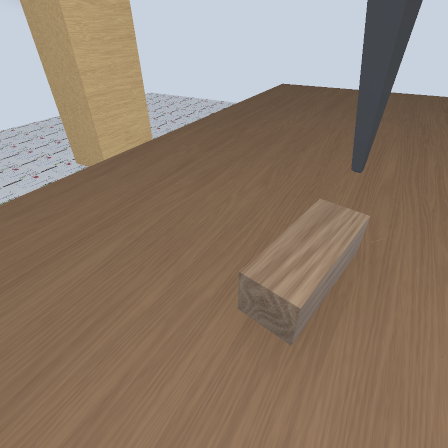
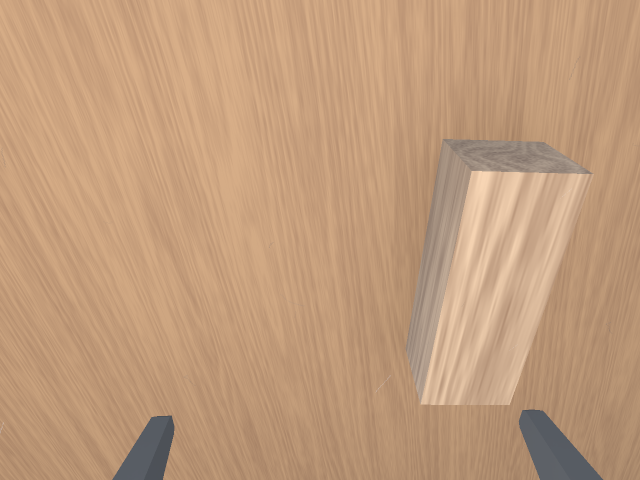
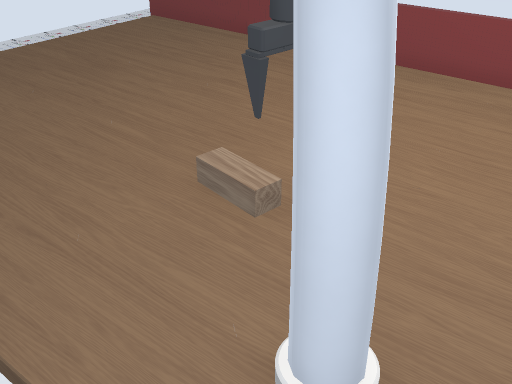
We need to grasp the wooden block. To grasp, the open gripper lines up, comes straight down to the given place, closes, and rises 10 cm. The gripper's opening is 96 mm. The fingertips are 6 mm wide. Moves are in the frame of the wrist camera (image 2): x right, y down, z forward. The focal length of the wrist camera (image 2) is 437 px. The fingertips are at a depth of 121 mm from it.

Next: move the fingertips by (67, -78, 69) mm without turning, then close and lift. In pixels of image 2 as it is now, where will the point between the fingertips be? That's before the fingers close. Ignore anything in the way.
(492, 172)

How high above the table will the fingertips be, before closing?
14 mm

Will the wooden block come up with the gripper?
Yes

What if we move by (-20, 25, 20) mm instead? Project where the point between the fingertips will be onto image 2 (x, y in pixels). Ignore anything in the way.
(282, 471)

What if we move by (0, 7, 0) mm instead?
(348, 442)
